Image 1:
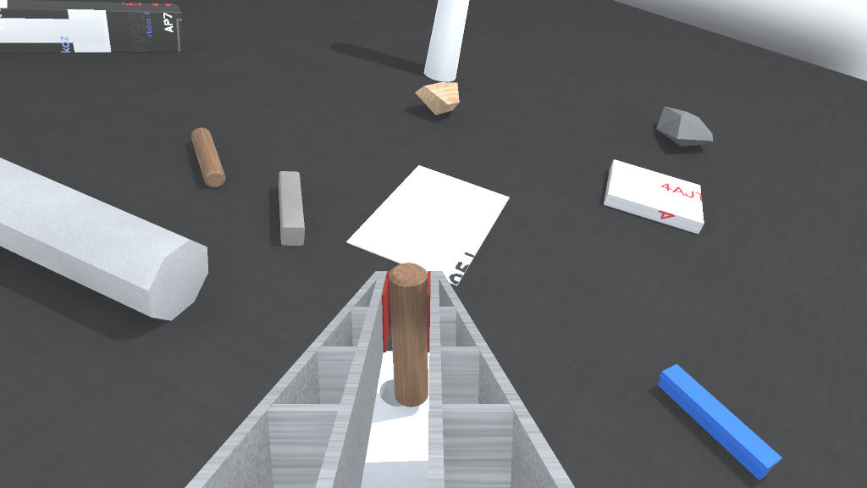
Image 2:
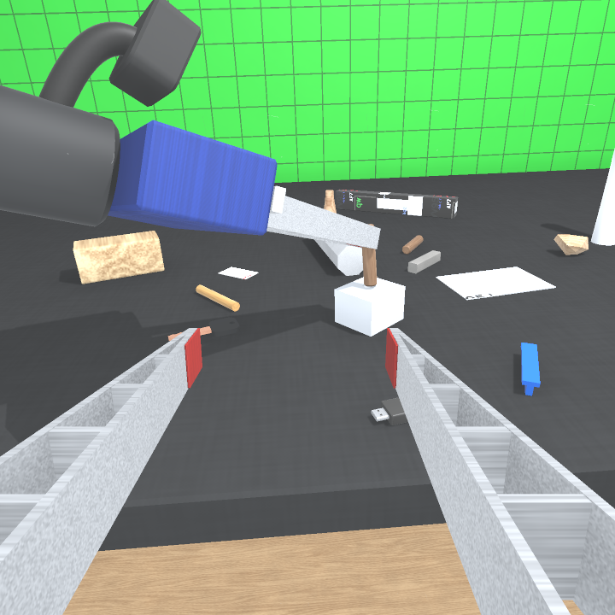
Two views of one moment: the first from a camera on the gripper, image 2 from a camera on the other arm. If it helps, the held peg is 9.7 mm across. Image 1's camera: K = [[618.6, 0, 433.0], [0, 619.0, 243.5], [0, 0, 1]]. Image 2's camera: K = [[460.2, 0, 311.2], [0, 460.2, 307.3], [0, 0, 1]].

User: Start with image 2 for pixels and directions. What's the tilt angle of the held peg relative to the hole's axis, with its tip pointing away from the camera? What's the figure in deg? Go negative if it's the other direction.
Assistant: -9
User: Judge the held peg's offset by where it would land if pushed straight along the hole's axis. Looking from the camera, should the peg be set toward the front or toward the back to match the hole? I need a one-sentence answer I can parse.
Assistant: It should be set toward the back.
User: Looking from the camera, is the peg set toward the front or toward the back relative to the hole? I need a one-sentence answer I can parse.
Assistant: It is set toward the front.
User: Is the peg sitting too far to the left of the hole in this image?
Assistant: No
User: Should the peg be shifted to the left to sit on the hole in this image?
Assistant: Yes
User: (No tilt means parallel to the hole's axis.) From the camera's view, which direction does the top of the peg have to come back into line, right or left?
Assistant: Right
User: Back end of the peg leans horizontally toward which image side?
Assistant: Left
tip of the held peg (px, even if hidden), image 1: (411, 396)
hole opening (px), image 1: (396, 392)
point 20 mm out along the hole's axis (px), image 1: (406, 345)
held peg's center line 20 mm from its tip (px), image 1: (410, 345)
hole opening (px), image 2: (369, 285)
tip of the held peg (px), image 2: (370, 285)
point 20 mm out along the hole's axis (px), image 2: (370, 260)
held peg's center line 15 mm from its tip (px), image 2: (369, 265)
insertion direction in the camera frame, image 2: [0.03, 0.91, 0.42]
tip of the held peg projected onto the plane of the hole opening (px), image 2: (370, 287)
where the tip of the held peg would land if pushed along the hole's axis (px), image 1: (410, 401)
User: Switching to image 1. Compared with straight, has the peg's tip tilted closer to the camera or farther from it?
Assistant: Closer to the camera.
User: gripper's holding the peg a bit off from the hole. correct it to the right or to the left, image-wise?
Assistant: to the left
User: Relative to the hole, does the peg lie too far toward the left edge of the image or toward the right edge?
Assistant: It lies too far toward the right edge.
